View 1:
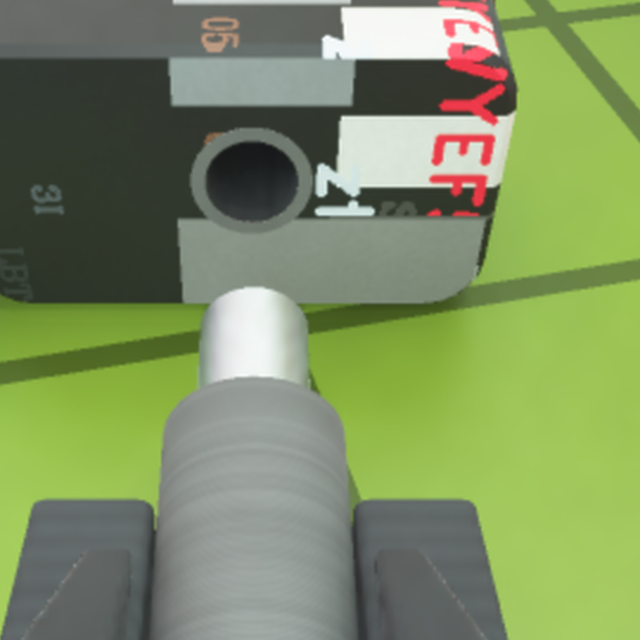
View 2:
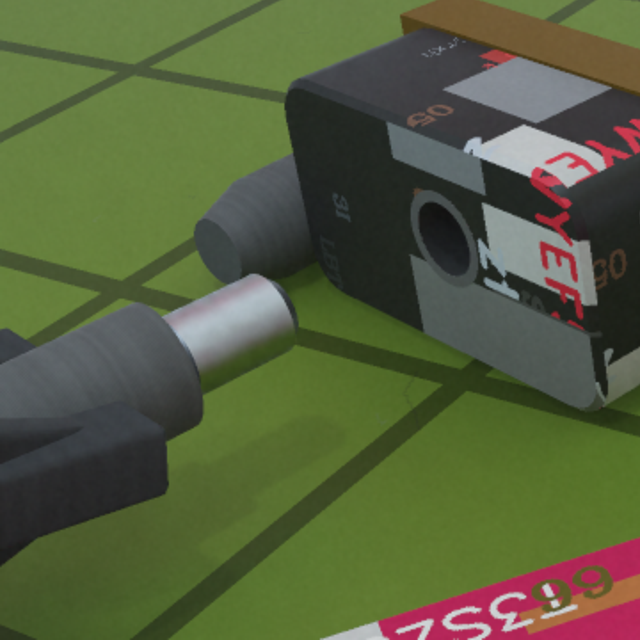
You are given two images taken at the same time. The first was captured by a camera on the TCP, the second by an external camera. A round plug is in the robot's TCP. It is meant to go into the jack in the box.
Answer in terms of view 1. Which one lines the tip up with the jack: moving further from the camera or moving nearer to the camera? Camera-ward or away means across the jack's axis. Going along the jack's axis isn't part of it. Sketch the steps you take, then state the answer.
View 1: tip at (253, 319), jack at (251, 182)
View 2: tip at (280, 307), jack at (444, 239)
Let g be the gap along the axis, d the offset away from view 1's camera, and s the offset to the right in view 1
s ≈ 0.2 mm
In view 1 it looks 11.0 mm out along the axis: 0.56 g + 0.83 d = 11.0
In view 2 it looks 18.4 mm out along the axis: 0.87 g + 0.26 d - 0.43 s = 18.4
Solving: g = 21.7 mm, d = -1.4 mm
Answer: further
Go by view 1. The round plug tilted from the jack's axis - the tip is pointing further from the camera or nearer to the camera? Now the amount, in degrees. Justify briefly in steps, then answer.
If it were straight, the round plug would be seen about 41° from end-on
It's seen about 41° from end-on
Its back end leans 41 - 41 = 0°
Answer: 0 deg
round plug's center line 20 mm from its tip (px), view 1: (253, 503)
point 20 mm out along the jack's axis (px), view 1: (251, 319)
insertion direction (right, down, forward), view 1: [0.00, -0.79, 0.62]
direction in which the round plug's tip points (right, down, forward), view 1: [0.00, -0.79, 0.62]
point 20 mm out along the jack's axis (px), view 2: (296, 312)
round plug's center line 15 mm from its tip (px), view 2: (154, 369)
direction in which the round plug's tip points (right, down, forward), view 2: [0.68, -0.38, 0.62]
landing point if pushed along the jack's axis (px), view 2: (443, 227)
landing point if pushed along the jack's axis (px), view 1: (253, 168)
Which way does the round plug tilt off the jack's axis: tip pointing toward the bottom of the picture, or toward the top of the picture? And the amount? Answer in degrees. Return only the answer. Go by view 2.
0 deg
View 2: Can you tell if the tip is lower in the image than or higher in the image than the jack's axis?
higher
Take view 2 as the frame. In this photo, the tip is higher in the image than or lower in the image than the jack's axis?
higher
